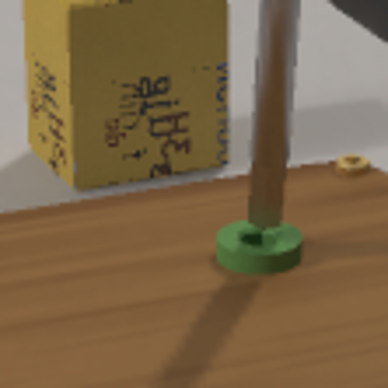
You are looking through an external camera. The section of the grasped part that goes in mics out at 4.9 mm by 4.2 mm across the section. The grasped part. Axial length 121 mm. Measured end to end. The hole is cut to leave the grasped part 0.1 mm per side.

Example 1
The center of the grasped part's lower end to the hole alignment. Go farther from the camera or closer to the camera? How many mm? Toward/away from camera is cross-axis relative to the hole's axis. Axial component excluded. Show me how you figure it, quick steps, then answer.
Tip at [265, 220], hole at [259, 236]
Gap along the axis ≈ 2.2 mm
Pushed straight in, it lands at [265, 236]
Its miss has a component of 0.4 px farther from the camera
Scale that way ≈ 3.32 px/mm
Offset = 0.4 / 3.32 = 0.1 mm
Final answer: closer, 0.1 mm
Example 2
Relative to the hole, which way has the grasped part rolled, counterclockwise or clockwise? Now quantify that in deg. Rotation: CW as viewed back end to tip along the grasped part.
Unclear from this view: probably between 37 degrees clockwise and 5 degrees counterclockwise. A closer look or another angle would help.
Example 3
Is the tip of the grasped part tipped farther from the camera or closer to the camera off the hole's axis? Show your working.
If it were straight, the grasped part would be seen about 66° from end-on
It's seen about 53° from end-on
Its back end leans 66 - 53 = 13° closer to the camera, so its tip points farther from the camera
Final answer: farther
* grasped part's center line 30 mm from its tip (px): [279, 18]
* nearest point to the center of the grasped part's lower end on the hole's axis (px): [259, 220]
